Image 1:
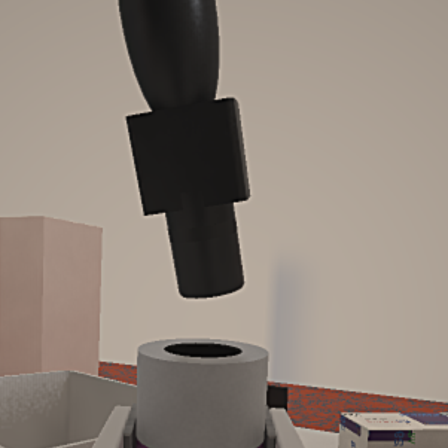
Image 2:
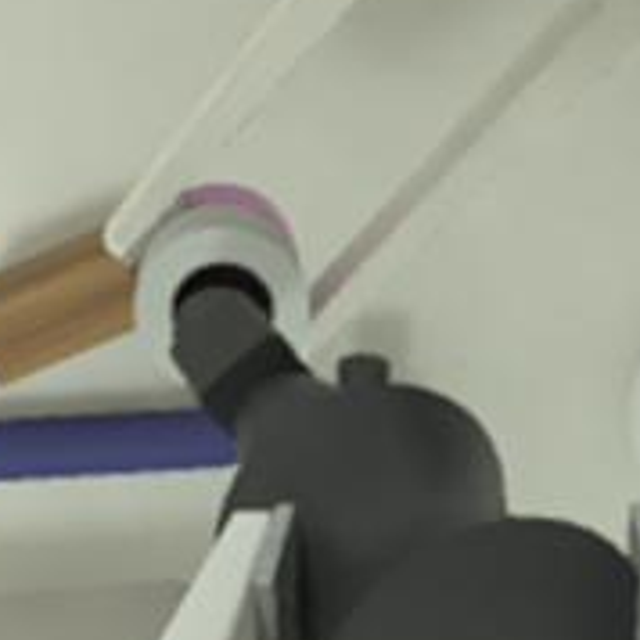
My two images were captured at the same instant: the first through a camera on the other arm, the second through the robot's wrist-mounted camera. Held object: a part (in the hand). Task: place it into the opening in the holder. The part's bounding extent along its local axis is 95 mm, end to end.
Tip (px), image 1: [212, 289]
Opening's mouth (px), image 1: [203, 349]
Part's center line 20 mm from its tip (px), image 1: [195, 187]
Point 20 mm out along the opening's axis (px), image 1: [206, 249]
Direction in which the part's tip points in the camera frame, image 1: [0.15, 0.95, 0.29]
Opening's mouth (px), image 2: [223, 311]
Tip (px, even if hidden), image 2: [216, 329]
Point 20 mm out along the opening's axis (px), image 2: [224, 352]
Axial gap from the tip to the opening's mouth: 12.1 mm
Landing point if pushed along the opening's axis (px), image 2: [216, 305]
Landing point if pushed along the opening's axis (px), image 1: [210, 349]
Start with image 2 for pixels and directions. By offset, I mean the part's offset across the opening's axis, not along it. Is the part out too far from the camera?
No
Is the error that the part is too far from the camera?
No
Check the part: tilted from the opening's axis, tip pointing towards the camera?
Yes
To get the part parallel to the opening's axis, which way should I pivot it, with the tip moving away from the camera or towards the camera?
Away
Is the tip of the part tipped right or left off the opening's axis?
Left
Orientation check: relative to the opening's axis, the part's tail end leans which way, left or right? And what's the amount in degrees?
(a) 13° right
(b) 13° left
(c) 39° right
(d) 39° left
a
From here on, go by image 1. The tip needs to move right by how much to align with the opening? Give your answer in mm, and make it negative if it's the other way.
-1.4
